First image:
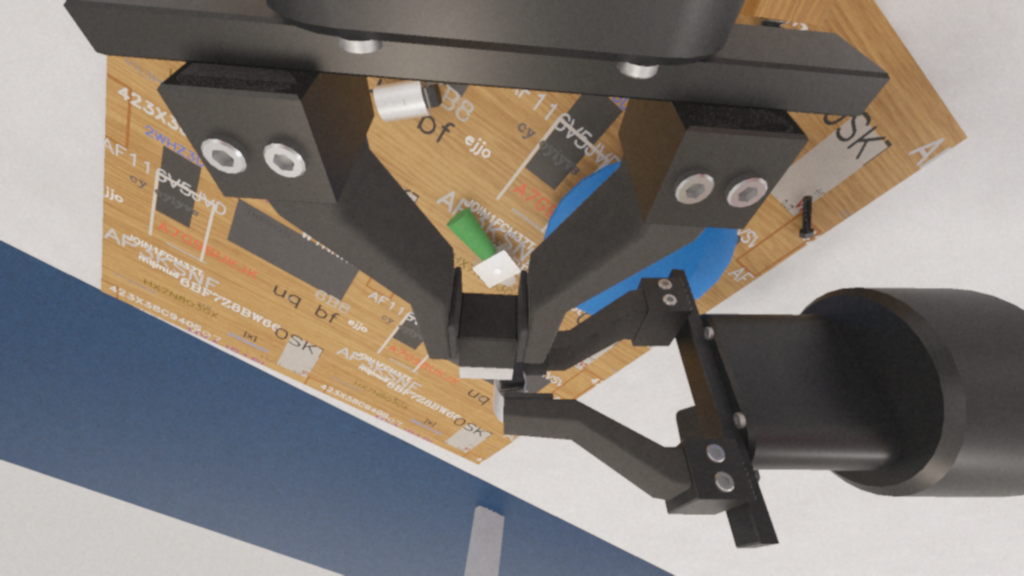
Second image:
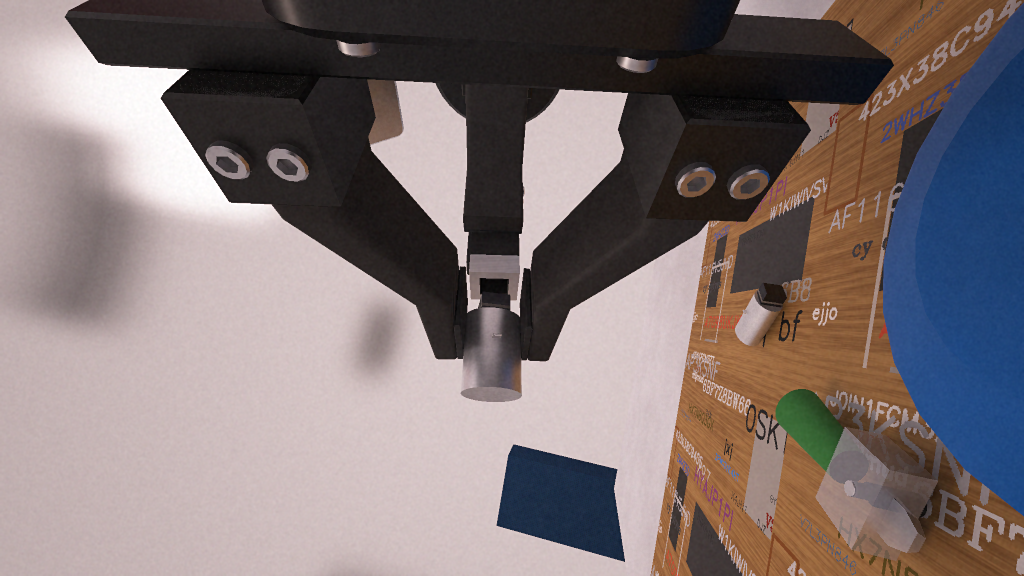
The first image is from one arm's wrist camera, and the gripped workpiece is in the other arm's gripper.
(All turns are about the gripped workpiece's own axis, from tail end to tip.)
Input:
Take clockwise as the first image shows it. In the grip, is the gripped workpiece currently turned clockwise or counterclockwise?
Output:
Counterclockwise

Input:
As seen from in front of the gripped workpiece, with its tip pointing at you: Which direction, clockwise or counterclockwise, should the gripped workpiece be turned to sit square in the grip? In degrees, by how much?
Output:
9.6 degrees clockwise

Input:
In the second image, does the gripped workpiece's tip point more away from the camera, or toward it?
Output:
Away

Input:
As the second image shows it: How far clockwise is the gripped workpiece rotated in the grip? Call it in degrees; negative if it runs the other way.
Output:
+9.6
